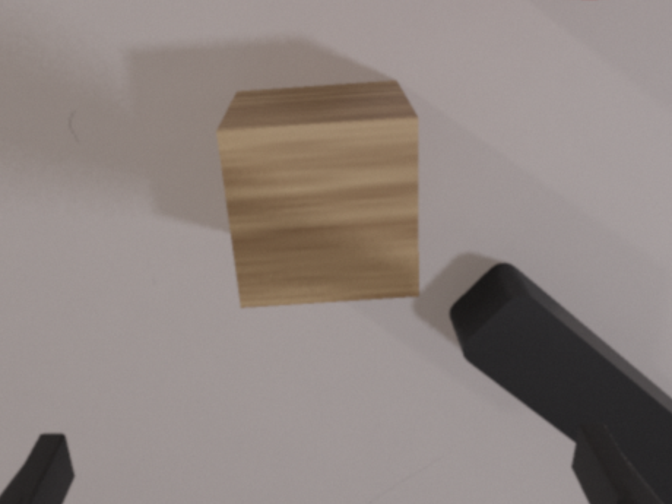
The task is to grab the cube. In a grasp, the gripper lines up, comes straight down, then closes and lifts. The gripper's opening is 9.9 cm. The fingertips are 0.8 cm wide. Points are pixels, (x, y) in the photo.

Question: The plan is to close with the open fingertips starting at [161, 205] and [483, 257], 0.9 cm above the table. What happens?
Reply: It's held firmly, and lifts cleanly.
